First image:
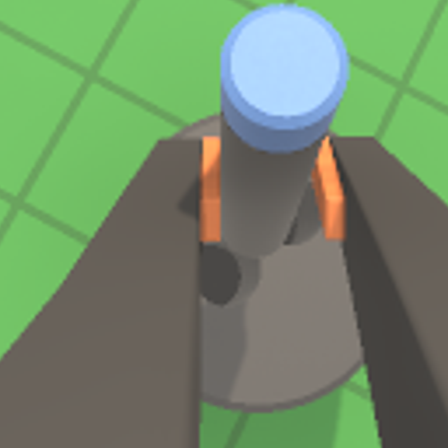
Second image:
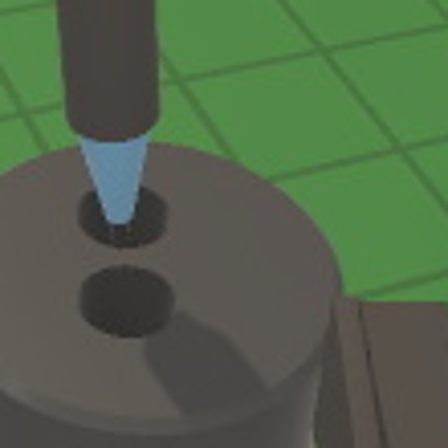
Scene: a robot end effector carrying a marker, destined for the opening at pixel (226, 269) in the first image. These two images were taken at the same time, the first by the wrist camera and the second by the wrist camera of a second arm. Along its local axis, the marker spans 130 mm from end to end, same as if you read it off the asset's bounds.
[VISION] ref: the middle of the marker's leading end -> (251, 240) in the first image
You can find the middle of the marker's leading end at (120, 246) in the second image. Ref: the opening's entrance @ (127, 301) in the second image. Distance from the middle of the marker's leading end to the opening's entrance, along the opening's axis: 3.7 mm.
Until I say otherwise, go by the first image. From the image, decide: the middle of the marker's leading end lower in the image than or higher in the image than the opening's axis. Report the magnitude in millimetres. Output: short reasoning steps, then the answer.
Leading end at (251, 240), opening at (226, 269)
Gap along the axis ≈ 3.7 mm
Pushed straight in, it lands at (249, 241)
Its miss has a component of 27.5 px up in the image
Scale that way ≈ 5.3 px/mm
Offset = 27.5 / 5.3 = 5.2 mm
So: higher, 5.2 mm
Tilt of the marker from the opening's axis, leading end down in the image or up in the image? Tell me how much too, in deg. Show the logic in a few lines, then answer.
Leading end at (251, 240)
50 mm back along its center line: (258, 199)
If it were straight, that would be at (286, 219)
The difference has a component of 20.5 px up in the image
At about 6.62 px/mm, that's 20.5 / 6.62 = 3.1 mm
Its back end leans asin(3.1 / 50) = 4° that way, so its leading end points down in the image
So: down, 4 deg
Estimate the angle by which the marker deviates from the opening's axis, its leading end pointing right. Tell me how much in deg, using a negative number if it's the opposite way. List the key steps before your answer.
Leading end at (251, 240)
50 mm back along its center line: (258, 199)
If it were straight, that would be at (286, 219)
The difference has a component of 27.3 px left
At about 6.44 px/mm, that's 27.3 / 6.44 = 4.2 mm
Its back end leans asin(4.2 / 50) = 5° that way, so its leading end points right
So: 5
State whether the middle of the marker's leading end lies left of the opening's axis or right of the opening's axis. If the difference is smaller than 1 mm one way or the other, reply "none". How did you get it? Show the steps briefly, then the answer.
Leading end at (251, 240), opening at (226, 269)
Gap along the axis ≈ 3.7 mm
Pushed straight in, it lands at (249, 241)
Its miss has a component of 22.9 px right
Scale that way ≈ 5.11 px/mm
Offset = 22.9 / 5.11 = 4.5 mm
So: right
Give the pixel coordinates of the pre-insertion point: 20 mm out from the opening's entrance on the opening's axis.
(236, 264)
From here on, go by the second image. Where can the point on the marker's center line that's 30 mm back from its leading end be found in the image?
(110, 78)
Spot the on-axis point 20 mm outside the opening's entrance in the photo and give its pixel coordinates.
(137, 192)
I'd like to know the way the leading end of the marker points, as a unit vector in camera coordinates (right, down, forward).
[0.06, 0.67, 0.74]
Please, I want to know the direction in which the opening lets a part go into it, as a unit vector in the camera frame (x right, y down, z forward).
[-0.04, 0.69, 0.73]
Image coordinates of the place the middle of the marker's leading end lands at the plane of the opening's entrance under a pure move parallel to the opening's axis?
(119, 265)
